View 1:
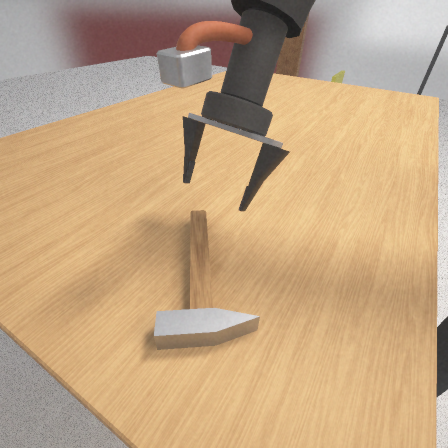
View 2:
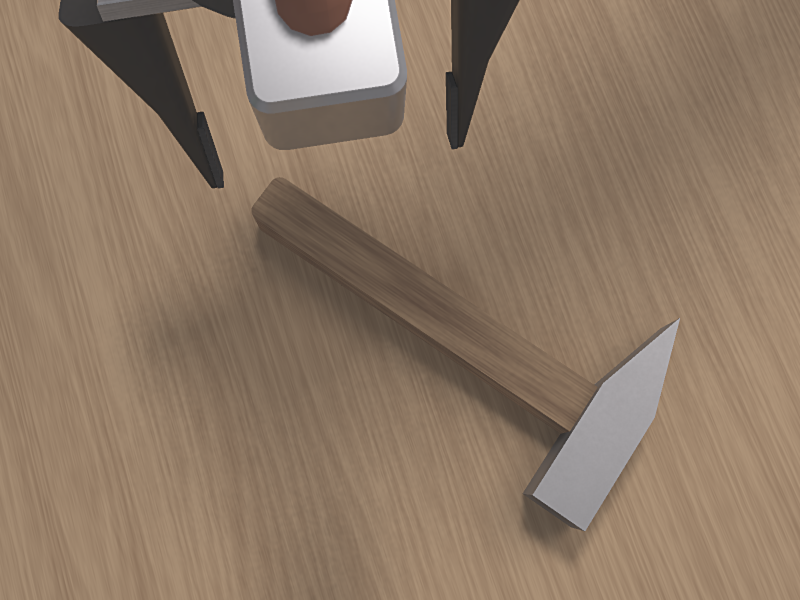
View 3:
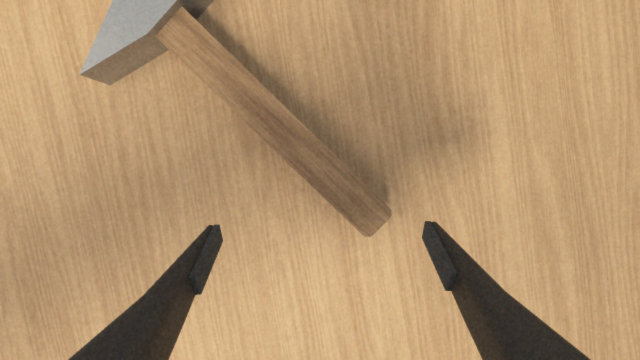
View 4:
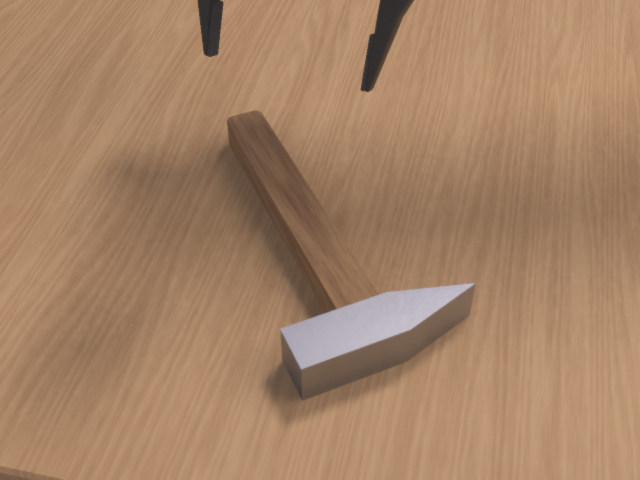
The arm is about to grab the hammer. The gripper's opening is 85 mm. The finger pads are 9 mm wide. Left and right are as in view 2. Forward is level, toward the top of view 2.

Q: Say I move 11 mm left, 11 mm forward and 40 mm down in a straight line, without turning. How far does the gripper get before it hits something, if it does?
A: All the way
